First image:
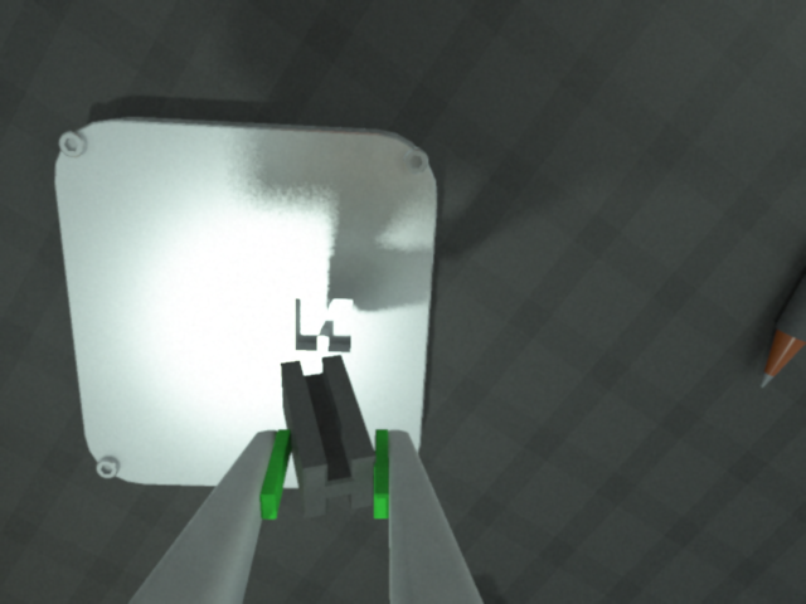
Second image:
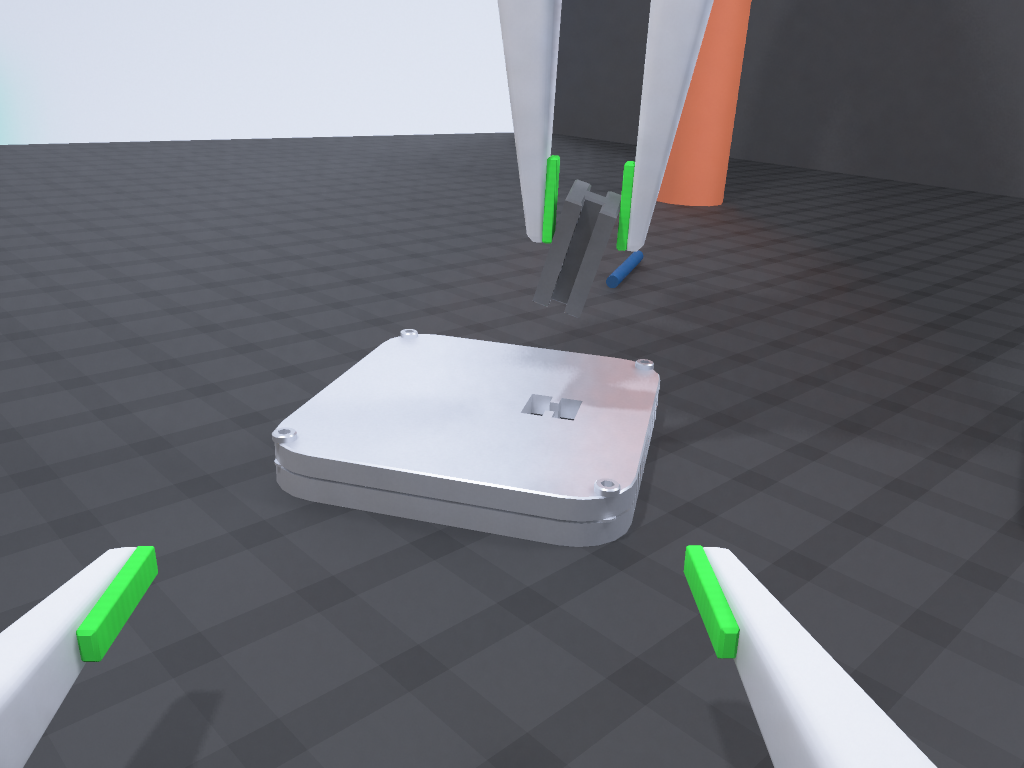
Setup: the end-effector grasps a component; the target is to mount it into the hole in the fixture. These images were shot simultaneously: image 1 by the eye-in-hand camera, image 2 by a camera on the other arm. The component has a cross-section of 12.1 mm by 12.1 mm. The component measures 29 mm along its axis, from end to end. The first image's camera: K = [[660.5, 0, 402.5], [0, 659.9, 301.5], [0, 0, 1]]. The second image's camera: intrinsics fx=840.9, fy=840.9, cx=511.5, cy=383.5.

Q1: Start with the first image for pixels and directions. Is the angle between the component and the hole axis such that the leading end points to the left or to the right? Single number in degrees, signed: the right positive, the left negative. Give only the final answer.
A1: -18
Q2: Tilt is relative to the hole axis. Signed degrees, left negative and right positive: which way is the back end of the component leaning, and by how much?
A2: +18°
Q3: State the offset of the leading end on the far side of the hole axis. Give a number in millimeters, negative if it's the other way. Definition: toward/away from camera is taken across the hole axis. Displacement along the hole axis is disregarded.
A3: 0.4
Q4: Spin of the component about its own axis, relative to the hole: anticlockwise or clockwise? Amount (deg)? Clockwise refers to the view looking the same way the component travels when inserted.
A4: Anticlockwise, 2°
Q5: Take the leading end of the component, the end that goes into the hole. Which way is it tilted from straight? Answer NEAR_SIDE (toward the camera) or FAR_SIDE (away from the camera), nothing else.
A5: NEAR_SIDE
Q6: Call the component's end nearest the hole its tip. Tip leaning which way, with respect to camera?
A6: Toward the camera.
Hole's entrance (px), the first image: [323, 325]
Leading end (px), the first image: [311, 380]
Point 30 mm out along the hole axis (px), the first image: [310, 380]
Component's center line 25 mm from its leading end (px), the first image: [336, 473]
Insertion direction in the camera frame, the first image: [-0.03, -0.33, 0.94]
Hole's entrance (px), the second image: [552, 406]
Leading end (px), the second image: [560, 298]
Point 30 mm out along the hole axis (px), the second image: [560, 295]
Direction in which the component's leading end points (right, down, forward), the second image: [-0.25, 0.75, 0.61]
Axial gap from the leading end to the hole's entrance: 29.2 mm
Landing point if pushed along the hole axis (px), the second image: [552, 407]
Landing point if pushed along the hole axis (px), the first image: [323, 327]
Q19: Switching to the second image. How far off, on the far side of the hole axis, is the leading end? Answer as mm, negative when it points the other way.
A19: -0.4
